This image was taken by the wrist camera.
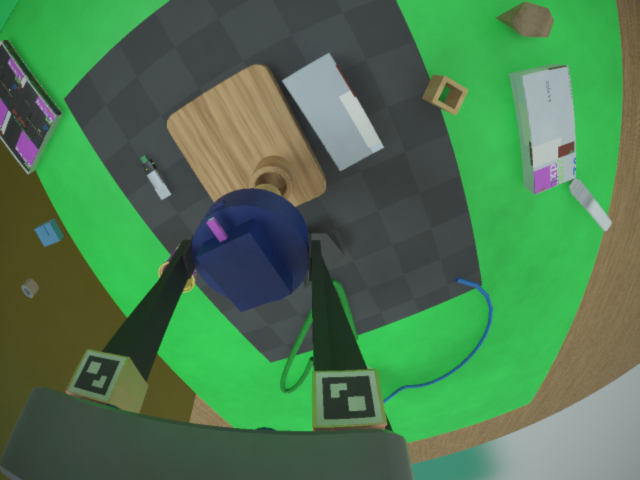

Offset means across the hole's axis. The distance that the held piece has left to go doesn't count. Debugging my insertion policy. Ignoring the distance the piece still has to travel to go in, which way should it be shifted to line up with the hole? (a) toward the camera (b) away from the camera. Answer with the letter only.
a

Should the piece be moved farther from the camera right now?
No

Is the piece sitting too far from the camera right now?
Yes
